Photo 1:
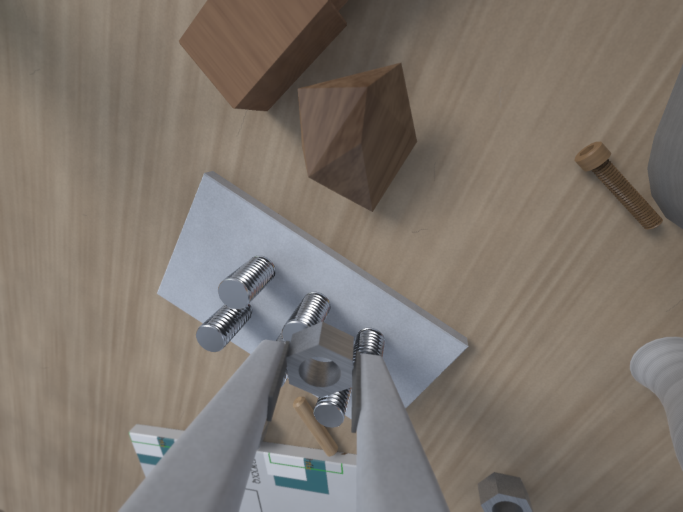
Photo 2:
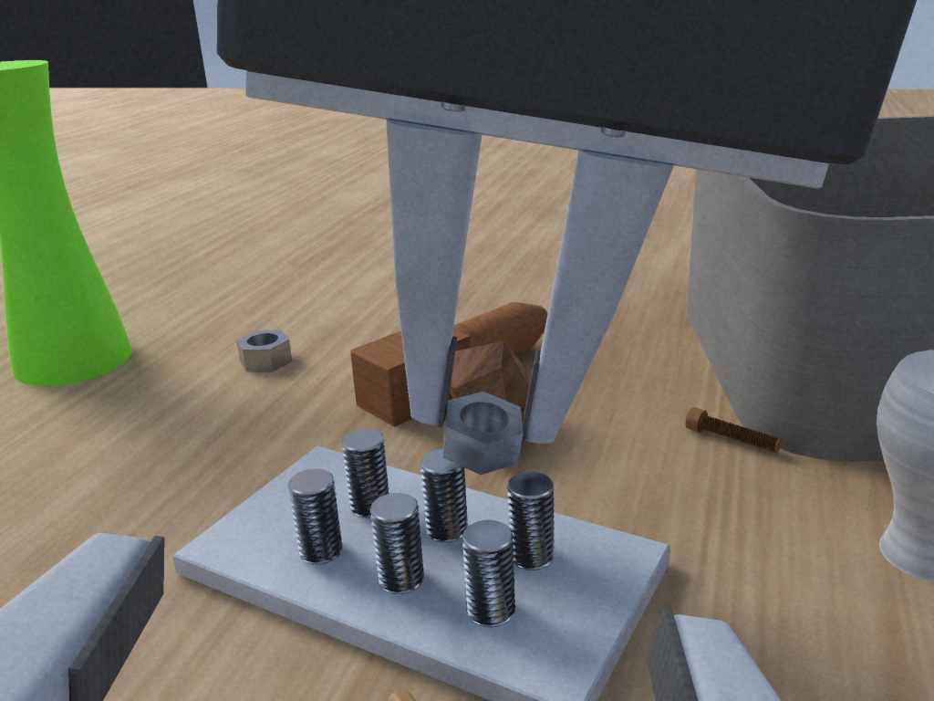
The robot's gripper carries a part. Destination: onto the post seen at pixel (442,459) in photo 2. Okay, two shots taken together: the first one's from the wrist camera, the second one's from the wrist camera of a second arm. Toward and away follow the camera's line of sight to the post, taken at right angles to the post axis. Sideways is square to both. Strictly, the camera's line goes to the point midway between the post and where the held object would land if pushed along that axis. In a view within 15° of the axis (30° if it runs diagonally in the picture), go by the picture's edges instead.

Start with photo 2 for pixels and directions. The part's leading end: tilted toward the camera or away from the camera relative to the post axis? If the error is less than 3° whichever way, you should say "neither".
away
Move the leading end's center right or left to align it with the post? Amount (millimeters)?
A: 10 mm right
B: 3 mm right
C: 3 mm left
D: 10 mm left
D
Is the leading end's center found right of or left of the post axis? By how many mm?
right, 10 mm
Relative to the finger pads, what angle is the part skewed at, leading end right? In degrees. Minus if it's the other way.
0
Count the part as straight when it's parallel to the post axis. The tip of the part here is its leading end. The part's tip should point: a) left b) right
b
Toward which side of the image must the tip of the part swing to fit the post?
Right
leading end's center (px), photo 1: [323, 347]
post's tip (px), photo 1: [297, 336]
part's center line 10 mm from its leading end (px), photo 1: [319, 372]
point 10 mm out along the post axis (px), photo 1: [286, 354]
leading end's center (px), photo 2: [479, 447]
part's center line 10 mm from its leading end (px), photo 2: [484, 417]
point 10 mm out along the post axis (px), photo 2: [440, 426]
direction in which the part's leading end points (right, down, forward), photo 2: [-0.11, 0.84, 0.54]
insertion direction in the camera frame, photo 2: [0.04, 0.91, 0.42]
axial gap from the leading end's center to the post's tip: 3 mm
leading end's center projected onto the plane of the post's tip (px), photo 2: [480, 458]
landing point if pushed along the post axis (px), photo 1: [326, 341]
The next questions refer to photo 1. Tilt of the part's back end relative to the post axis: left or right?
right
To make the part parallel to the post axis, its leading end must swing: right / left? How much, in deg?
right, 11°
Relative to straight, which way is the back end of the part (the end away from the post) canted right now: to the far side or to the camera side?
Far side
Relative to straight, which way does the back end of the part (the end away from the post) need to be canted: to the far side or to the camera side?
Camera side
